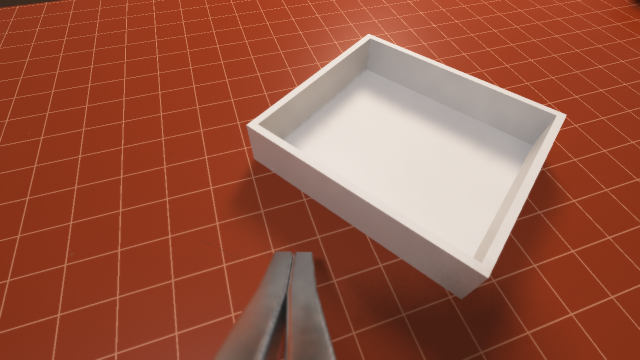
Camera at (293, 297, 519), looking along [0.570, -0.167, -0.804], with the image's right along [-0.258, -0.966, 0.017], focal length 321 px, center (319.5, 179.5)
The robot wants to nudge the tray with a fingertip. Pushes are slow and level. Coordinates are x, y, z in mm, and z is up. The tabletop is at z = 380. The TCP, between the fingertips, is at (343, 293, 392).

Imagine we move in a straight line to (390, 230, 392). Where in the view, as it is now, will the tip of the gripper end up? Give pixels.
(392, 153)

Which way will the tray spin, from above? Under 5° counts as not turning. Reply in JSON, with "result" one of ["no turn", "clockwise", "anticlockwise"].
{"result": "no turn"}

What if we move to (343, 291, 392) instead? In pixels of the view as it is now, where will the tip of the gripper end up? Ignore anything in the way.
(298, 265)

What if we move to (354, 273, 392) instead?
(334, 232)
